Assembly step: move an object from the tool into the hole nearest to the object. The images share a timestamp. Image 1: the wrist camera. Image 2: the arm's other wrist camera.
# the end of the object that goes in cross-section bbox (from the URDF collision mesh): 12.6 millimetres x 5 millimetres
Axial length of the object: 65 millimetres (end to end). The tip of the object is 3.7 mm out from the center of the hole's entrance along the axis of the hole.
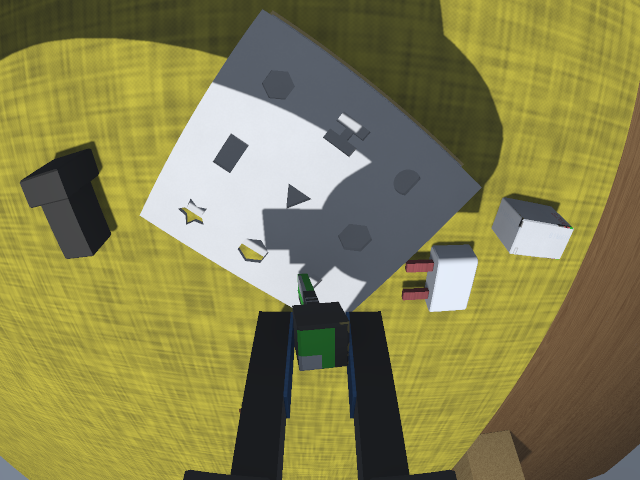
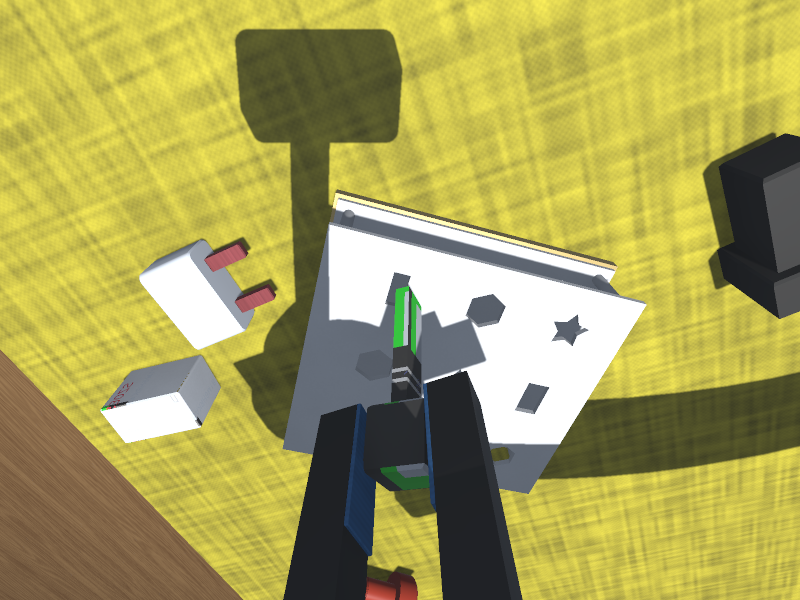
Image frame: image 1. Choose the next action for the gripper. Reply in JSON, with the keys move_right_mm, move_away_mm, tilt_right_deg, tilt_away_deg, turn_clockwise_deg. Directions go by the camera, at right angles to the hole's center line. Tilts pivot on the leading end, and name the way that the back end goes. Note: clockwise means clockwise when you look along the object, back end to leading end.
{"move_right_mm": 3.5, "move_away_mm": 2.5, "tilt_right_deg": -8, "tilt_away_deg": 20, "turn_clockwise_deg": 37}
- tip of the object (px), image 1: [302, 285]
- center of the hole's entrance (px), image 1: [309, 285]
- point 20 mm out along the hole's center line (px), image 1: [308, 311]
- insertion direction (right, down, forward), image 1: [0.01, -0.52, 0.85]
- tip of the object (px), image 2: [408, 298]
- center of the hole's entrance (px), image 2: [397, 290]
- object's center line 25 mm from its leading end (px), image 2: [407, 357]
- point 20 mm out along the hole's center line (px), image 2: [397, 318]
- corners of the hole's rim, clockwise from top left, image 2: [394, 272], [410, 276], [400, 307], [384, 303]
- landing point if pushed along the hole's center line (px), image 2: [408, 293]
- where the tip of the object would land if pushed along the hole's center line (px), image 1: [303, 281]
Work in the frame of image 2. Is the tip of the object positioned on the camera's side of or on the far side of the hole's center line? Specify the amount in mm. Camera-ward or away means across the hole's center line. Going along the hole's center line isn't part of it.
1 mm to the far side
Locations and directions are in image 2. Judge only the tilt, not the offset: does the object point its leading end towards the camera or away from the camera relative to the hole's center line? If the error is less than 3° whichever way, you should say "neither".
towards
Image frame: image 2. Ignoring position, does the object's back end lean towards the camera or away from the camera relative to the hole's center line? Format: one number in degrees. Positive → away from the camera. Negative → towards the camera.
21.4
